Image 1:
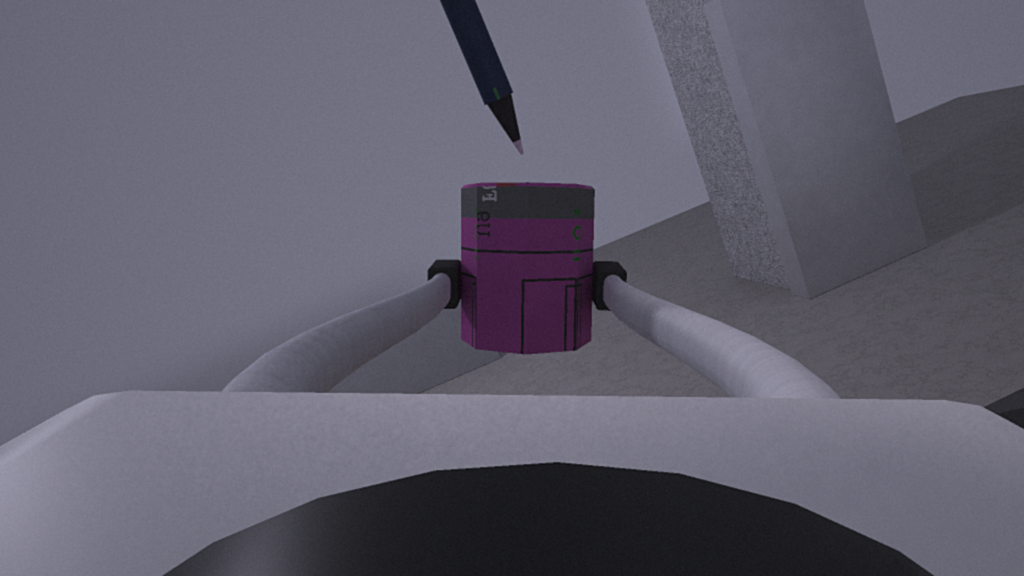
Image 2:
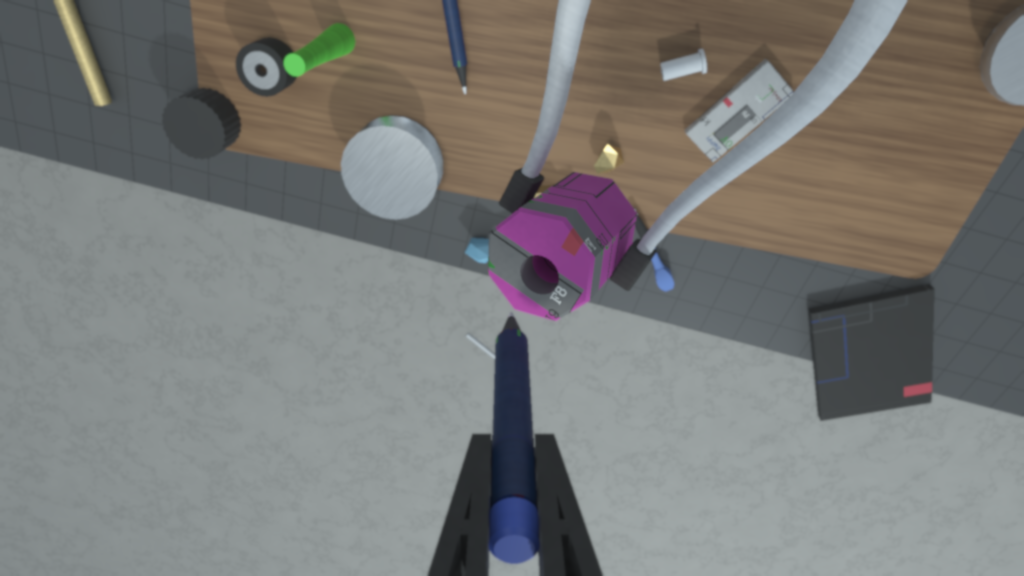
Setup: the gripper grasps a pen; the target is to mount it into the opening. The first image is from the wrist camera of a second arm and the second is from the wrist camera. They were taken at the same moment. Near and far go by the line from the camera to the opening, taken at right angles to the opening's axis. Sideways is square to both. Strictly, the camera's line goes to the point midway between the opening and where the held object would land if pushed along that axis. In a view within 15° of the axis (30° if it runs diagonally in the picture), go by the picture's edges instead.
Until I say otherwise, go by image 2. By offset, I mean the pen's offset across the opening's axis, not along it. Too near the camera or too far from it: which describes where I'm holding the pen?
Too far from it.
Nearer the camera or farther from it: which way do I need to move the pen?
Nearer the camera.
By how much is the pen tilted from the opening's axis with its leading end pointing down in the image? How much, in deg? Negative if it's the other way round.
-20
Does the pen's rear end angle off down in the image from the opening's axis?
Yes
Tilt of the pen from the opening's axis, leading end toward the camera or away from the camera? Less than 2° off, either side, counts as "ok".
Away
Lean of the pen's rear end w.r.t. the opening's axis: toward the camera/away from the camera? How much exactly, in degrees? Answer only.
Toward, 18°
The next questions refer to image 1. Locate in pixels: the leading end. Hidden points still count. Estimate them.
[522, 154]
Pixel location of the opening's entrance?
[521, 185]
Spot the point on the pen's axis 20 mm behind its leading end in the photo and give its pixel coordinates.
[496, 92]
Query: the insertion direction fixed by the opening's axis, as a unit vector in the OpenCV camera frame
[-0.01, 0.99, 0.11]
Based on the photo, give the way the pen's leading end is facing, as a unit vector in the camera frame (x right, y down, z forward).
[0.39, 0.87, 0.29]
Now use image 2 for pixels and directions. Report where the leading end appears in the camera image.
[511, 313]
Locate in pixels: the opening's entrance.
[539, 275]
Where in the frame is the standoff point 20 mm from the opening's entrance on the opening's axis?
[511, 301]
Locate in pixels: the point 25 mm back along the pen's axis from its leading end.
[511, 355]
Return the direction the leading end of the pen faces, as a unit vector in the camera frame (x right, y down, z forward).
[0.00, -0.45, 0.89]
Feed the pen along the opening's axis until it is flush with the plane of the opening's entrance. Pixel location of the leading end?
[524, 300]
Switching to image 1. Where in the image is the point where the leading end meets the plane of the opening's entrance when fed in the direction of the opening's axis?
[521, 187]
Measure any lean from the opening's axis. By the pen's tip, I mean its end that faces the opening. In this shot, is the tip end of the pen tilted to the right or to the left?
It's tilted to the right.
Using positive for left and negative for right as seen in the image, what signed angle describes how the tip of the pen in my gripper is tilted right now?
-24°
